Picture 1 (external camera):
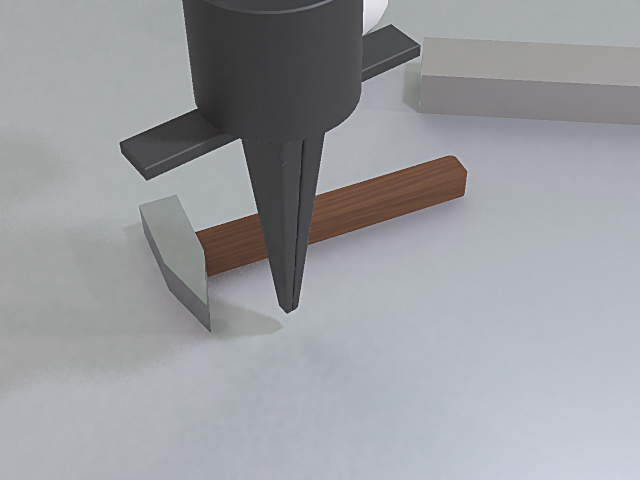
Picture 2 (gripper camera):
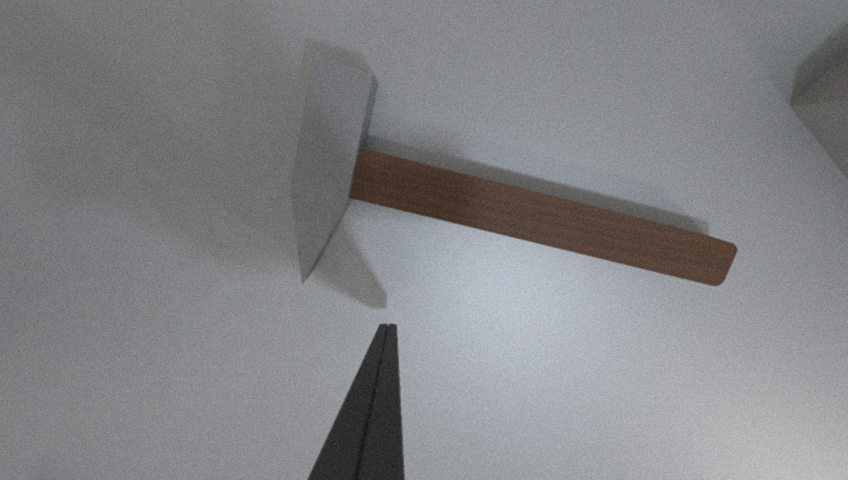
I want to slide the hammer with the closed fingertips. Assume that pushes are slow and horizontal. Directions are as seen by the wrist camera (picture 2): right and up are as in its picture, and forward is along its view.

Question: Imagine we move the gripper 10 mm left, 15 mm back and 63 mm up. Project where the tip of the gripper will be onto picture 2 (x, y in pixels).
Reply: (356, 166)

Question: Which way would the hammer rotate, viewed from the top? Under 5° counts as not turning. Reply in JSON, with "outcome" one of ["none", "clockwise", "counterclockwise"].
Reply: {"outcome": "none"}
